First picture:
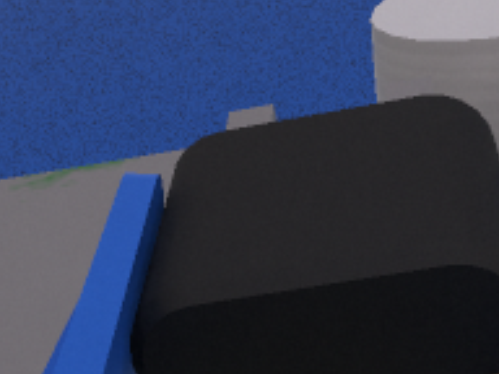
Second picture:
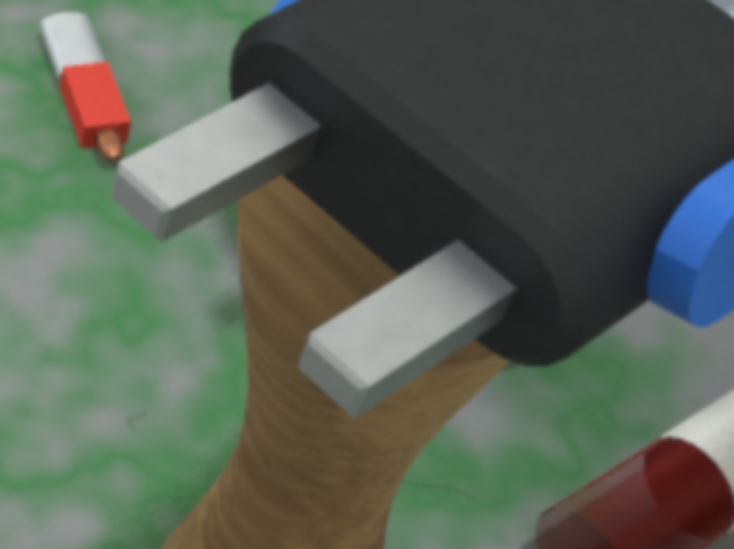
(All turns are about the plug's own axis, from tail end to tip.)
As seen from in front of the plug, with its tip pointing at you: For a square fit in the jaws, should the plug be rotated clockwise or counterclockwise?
Counterclockwise

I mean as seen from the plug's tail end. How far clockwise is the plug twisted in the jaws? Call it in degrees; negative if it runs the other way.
-13.3

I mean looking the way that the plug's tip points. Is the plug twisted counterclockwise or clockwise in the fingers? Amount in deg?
13.3 degrees counterclockwise
